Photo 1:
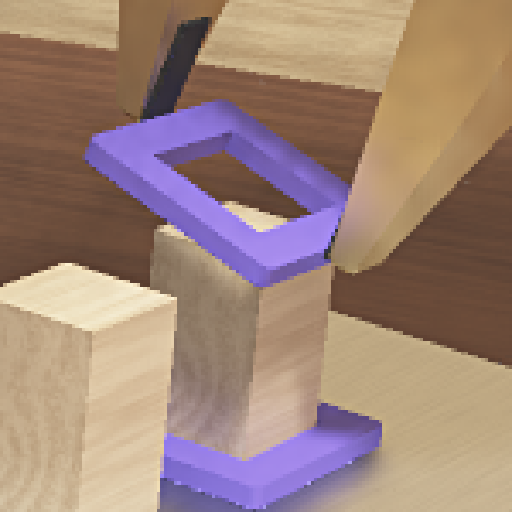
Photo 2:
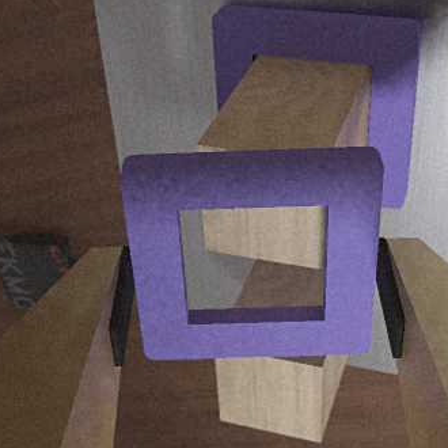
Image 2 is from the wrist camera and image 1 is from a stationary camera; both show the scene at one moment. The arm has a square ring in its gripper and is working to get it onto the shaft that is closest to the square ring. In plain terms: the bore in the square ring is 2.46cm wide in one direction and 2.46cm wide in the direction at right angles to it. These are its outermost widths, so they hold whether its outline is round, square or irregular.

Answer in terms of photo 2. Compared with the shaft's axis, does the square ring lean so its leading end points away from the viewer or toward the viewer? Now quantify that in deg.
away, 9°

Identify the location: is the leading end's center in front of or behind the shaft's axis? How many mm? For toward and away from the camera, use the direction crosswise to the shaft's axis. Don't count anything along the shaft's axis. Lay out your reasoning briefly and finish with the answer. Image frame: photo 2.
Photo 2: leading end at (253, 253), shaft at (261, 208)
Photo 1: leading end at (237, 200), shaft at (246, 231)
Let g be the gap along the axis, d the offset away from photo 2's camera, and s the offset to the right in photo 2
s ≈ 2.3 mm
In photo 2 it looks 7.6 mm out along the axis: 0.62 g + 0.78 d - 0.01 s = 7.6
In photo 1 it looks 5.3 mm out along the axis: 0.95 g - 0.18 d - 0.26 s = 5.3
Solving: g = 7.0 mm, d = 4.2 mm
Answer: behind, 4.2 mm

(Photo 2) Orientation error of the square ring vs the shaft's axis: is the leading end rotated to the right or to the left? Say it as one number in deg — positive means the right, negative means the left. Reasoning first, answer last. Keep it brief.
Leading end at (253, 253)
10 mm back along its center line: (255, 289)
If it were straight, that would be at (236, 289)
The difference has a component of 17.1 px to the right
At about 6.07 px/mm, that's 17.1 / 6.07 = 2.8 mm
Its back end leans asin(2.8 / 10) = 16° that way, so its leading end points to the left
Answer: -16
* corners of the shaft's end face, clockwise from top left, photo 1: (154, 229), (229, 201), (336, 234), (263, 263)
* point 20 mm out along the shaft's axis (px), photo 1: (257, 122)
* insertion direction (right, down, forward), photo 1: [-0.10, 0.98, 0.20]
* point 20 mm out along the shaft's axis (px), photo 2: (225, 278)
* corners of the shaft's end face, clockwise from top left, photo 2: (196, 144), (326, 161), (324, 269), (205, 250)
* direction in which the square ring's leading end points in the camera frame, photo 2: [0.01, -0.59, 0.80]
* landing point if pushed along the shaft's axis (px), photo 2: (265, 230)
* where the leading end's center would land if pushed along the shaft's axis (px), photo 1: (233, 238)
